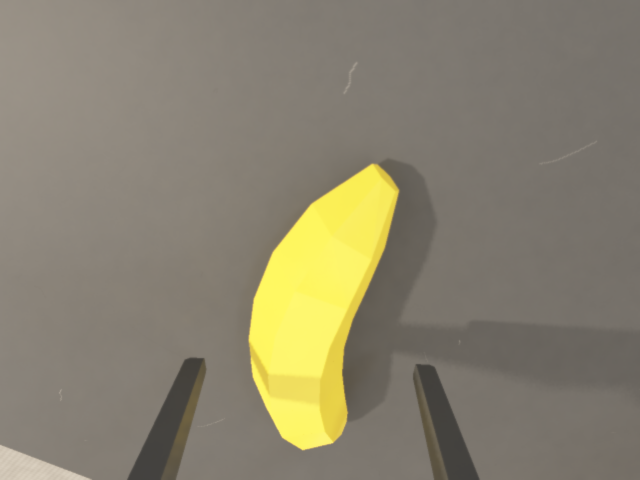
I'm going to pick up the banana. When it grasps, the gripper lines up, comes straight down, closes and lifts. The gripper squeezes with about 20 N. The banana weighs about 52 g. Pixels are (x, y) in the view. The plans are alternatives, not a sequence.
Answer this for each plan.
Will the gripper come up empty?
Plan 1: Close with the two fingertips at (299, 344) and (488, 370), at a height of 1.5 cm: Yes.
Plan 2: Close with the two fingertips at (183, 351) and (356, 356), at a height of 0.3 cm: No.
